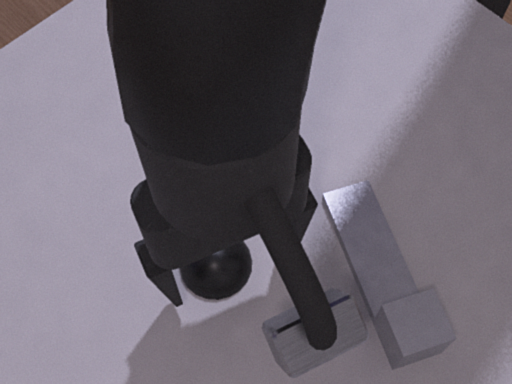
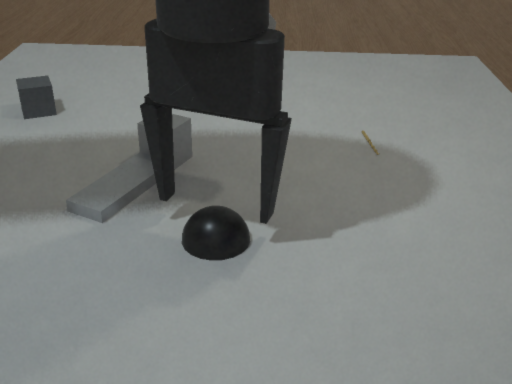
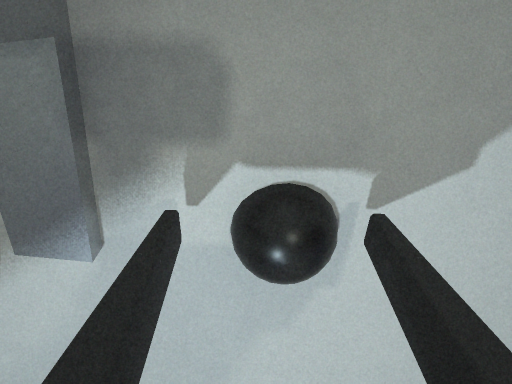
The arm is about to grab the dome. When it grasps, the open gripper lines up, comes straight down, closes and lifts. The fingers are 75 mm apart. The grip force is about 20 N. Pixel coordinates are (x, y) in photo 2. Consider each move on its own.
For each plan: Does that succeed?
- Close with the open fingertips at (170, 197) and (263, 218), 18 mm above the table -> No
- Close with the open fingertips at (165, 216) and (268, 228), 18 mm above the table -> No
